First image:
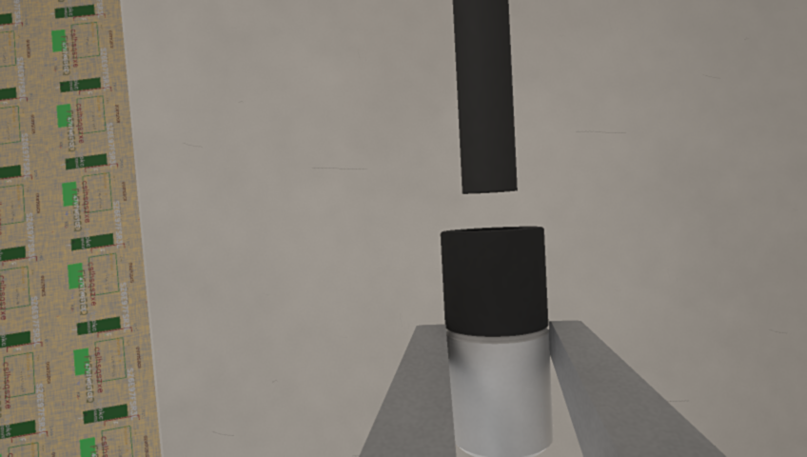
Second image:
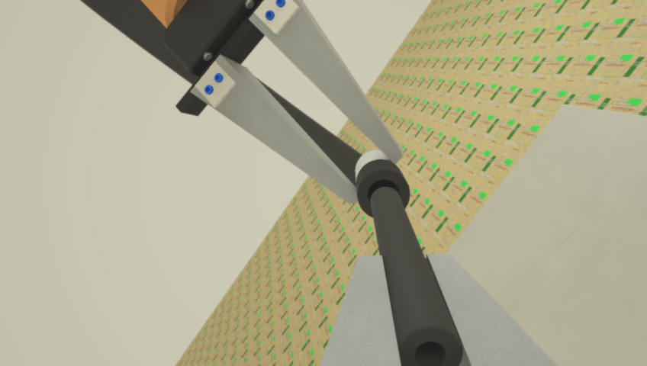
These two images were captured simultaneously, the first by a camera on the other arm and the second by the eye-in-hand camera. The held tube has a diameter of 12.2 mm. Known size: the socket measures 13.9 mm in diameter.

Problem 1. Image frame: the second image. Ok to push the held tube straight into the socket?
Yes. It's lined up and straight, so push it straight in.
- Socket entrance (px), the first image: [491, 229]
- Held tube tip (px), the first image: [489, 192]
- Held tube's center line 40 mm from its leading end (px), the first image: [480, 10]
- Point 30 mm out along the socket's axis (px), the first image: [484, 93]
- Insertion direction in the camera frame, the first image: [0.05, 1.00, 0.03]
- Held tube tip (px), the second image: [385, 200]
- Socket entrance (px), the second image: [383, 195]
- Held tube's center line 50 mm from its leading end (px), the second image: [400, 251]
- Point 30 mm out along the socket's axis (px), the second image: [390, 218]
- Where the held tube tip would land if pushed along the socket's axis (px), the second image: [383, 195]
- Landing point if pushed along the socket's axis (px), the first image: [491, 229]
